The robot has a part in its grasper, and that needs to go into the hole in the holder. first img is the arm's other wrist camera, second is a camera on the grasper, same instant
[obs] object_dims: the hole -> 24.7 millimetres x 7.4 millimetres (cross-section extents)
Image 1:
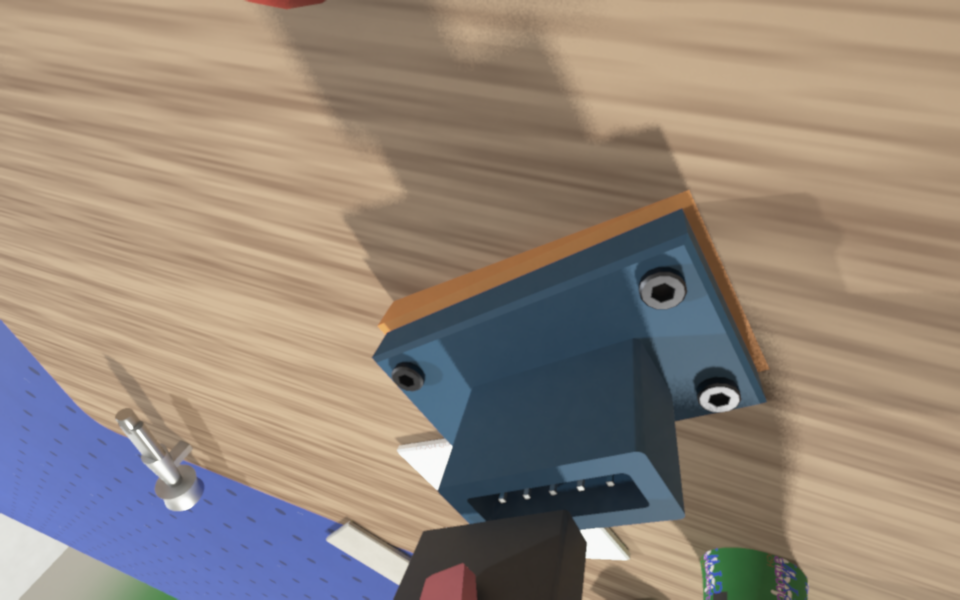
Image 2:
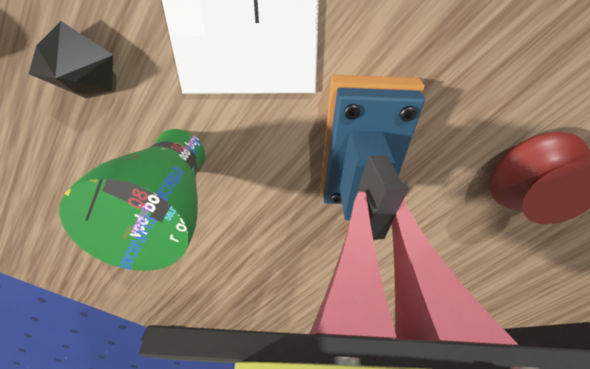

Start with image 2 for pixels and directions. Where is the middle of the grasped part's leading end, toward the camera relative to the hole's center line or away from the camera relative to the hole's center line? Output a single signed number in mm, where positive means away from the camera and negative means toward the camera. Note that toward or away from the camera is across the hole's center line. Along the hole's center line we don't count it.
-9.0
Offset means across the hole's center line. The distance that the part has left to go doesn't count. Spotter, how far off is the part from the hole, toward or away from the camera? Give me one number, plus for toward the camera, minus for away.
+9.0 mm
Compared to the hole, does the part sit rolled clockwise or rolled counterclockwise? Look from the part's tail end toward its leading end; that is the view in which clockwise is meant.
clockwise
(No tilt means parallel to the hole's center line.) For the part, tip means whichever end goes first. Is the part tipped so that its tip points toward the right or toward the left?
Its tip points toward the left.
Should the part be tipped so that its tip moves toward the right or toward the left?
Its tip should move toward the right.
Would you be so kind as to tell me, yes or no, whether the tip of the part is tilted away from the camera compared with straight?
No
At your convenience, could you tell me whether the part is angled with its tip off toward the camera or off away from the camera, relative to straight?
Toward
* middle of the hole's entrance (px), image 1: (551, 502)
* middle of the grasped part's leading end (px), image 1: (500, 536)
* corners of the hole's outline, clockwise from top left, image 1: (464, 498), (627, 471), (652, 507), (491, 527)
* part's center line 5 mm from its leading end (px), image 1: (491, 568)
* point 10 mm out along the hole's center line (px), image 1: (542, 579)
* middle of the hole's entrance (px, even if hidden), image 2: (367, 194)
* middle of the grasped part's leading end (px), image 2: (368, 181)
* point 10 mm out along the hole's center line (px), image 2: (372, 213)
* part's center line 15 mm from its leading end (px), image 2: (383, 213)
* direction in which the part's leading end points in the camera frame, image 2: [-0.14, -0.70, 0.70]
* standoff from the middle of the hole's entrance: 2.7 mm
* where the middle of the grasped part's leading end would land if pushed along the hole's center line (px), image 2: (367, 176)
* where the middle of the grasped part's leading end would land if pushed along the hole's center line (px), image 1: (503, 517)
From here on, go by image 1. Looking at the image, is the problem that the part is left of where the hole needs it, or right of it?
It's left of it.
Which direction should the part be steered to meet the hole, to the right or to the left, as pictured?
It should be steered to the right.
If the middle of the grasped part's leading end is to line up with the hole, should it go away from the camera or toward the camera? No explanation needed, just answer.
toward
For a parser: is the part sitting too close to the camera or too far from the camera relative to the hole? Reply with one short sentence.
It is too far from the camera.
